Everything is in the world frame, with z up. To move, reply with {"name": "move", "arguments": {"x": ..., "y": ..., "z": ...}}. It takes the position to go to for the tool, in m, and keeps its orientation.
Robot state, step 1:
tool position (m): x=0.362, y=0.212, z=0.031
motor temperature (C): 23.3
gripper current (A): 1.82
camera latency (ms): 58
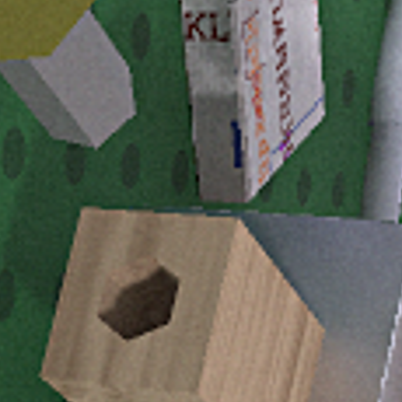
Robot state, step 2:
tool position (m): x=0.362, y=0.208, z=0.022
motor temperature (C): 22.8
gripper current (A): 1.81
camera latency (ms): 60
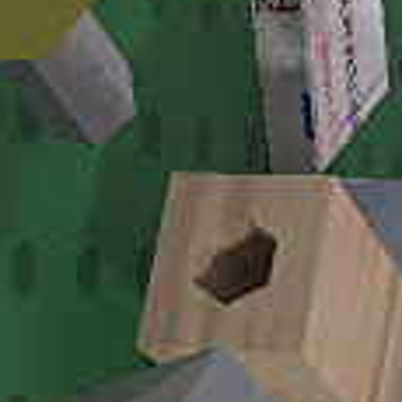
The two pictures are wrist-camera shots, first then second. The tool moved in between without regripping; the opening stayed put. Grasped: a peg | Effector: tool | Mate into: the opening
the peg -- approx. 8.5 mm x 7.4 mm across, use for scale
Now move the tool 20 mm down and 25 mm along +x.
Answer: {"name": "move", "arguments": {"x": 0.387, "y": 0.208, "z": 0.002}}
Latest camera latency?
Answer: 60 ms
